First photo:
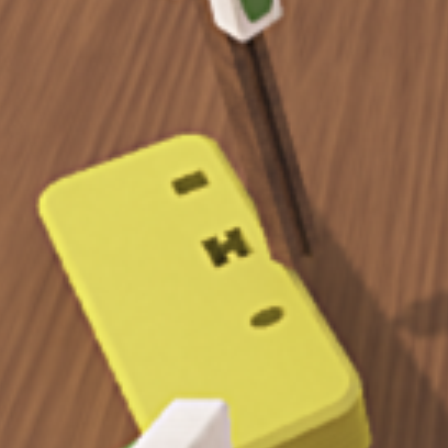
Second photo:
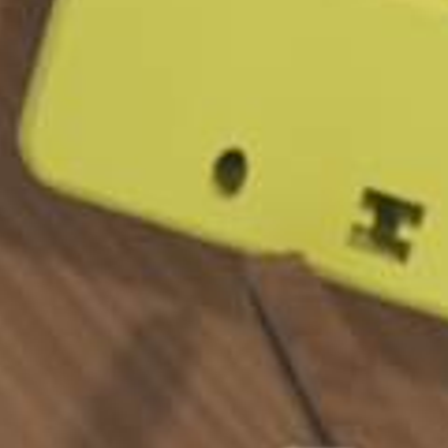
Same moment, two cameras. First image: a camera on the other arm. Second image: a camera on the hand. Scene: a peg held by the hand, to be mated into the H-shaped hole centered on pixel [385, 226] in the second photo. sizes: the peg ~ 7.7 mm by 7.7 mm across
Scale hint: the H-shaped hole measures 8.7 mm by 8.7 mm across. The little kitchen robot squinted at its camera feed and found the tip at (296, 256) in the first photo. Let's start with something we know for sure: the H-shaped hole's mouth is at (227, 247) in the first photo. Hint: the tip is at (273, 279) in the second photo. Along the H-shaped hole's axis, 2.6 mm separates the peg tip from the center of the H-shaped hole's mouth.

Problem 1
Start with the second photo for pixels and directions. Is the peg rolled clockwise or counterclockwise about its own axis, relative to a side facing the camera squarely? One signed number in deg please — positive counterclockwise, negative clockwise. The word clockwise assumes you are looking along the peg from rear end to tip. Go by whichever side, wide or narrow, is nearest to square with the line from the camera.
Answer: -25

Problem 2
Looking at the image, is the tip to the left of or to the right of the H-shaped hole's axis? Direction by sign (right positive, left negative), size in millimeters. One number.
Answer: -14.4

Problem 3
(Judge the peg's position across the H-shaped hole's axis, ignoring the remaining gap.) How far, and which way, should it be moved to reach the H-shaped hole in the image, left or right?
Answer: 14.4 mm right

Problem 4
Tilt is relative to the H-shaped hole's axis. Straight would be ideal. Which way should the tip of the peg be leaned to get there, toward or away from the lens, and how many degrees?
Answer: Away from the lens, 6°

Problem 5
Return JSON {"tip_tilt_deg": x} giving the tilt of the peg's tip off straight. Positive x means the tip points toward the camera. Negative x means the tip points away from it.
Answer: {"tip_tilt_deg": 6}

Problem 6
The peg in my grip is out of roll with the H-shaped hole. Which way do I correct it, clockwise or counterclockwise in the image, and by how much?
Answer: Clockwise, by 19°.

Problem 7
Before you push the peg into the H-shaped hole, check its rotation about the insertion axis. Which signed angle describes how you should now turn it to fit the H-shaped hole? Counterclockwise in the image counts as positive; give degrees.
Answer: -19°

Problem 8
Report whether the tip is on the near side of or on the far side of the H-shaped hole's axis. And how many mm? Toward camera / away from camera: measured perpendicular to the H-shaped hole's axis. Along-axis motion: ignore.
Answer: Far side, 7.5 mm

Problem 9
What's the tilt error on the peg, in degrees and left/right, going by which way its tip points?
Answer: 16° left

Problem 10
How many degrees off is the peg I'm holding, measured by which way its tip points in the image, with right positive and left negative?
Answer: -16°
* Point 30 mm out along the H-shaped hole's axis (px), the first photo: (198, 146)
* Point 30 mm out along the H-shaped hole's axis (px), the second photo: (389, 295)
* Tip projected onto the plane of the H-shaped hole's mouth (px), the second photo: (274, 273)
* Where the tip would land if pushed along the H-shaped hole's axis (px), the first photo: (298, 264)
